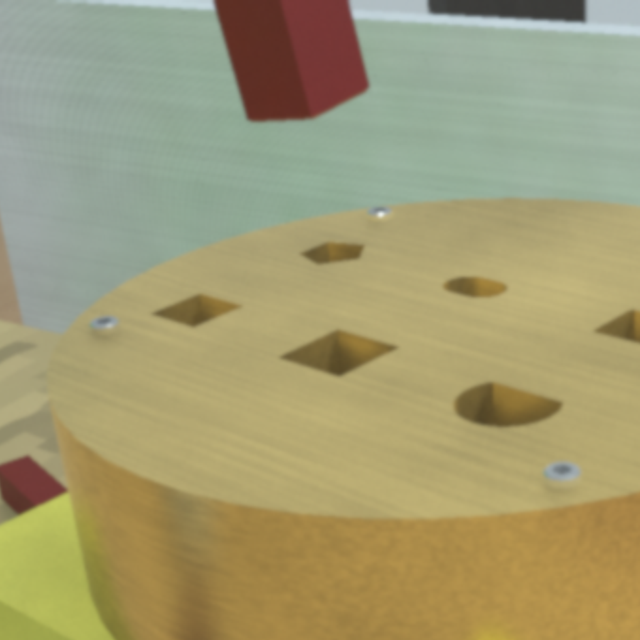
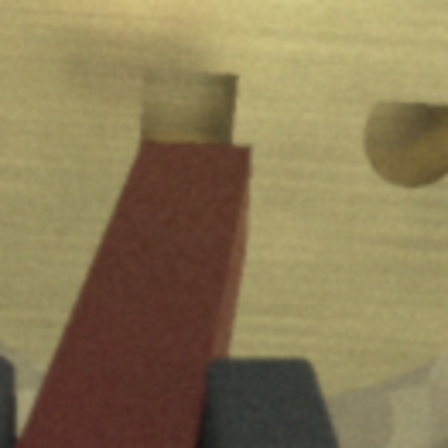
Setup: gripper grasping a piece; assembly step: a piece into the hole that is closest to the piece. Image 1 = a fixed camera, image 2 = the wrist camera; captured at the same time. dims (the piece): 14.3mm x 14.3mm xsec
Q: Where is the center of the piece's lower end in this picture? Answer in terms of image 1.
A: (309, 107)

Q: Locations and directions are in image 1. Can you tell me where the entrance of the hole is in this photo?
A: (338, 352)

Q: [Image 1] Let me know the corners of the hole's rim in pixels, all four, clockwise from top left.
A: (277, 357), (337, 329), (399, 347), (339, 376)

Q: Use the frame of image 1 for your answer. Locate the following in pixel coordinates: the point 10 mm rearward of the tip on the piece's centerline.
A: (292, 43)

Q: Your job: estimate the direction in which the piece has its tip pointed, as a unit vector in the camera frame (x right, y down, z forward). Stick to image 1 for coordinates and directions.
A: [0.23, 0.84, 0.49]

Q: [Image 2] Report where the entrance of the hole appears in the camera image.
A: (187, 120)

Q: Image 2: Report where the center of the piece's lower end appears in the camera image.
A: (195, 194)

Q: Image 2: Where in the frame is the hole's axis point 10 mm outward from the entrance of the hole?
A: (190, 134)

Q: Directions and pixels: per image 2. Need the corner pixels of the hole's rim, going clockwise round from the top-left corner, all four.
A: (144, 68), (238, 74), (229, 169), (137, 163)

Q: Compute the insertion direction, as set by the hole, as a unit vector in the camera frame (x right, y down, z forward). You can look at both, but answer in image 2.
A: [0.00, -0.49, 0.87]

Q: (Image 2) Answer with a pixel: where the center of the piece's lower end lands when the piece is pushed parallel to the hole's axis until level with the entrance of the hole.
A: (184, 124)

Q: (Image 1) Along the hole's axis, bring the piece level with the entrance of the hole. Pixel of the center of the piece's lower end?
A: (334, 353)

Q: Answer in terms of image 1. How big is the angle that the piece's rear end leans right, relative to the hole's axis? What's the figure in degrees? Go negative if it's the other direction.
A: -9

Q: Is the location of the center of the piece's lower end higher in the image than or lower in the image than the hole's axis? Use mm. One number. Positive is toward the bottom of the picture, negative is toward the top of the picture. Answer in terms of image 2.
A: 0.6

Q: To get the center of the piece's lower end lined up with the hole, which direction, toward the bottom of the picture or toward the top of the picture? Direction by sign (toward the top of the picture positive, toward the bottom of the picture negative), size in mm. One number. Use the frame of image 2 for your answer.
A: 0.6
